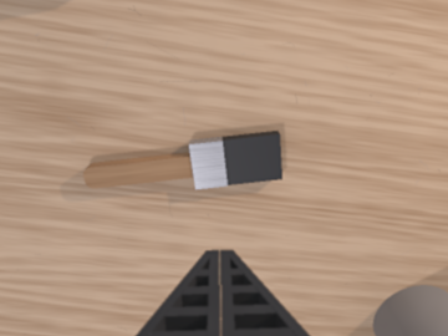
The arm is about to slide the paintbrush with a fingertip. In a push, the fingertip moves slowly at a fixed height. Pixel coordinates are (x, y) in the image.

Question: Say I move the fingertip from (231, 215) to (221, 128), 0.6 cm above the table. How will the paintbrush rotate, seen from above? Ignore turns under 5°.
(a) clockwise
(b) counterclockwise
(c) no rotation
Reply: b
